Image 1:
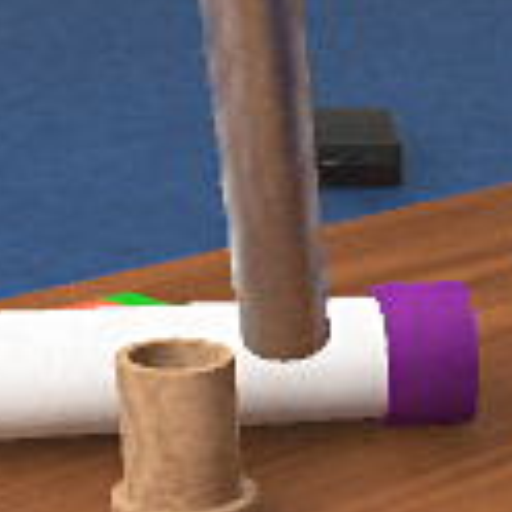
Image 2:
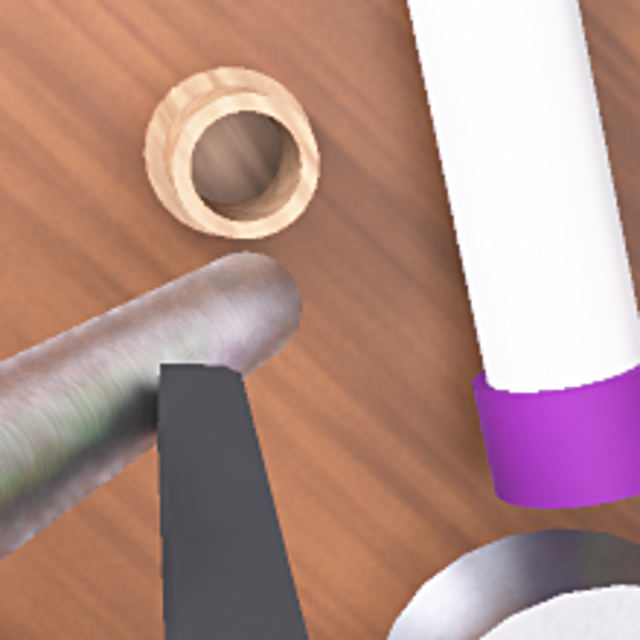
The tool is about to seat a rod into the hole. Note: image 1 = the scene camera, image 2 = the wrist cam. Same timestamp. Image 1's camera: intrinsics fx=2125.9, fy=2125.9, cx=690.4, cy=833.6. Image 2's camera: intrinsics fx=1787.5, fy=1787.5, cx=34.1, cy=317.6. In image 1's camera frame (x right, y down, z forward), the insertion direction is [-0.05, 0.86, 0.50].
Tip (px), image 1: [285, 334]
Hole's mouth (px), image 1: [174, 355]
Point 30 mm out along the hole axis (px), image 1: [155, 112]
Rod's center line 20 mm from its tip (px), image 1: [271, 198]
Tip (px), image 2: [247, 306]
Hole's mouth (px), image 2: [245, 166]
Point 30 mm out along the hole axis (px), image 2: [280, 196]
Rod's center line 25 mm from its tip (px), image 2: [180, 346]
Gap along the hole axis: 3.0 mm
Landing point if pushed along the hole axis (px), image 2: [244, 302]
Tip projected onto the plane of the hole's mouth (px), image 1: [286, 357]
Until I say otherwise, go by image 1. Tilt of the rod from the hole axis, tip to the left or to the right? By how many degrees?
3 degrees right
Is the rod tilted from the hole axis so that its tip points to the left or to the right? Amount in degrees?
3 degrees right
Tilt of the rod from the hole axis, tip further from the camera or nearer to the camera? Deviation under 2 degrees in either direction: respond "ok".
Further
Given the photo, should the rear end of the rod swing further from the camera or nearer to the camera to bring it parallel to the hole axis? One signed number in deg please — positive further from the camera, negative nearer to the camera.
19
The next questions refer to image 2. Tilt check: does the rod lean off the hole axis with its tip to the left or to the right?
Right
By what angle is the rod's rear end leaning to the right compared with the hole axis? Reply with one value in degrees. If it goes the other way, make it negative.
-19
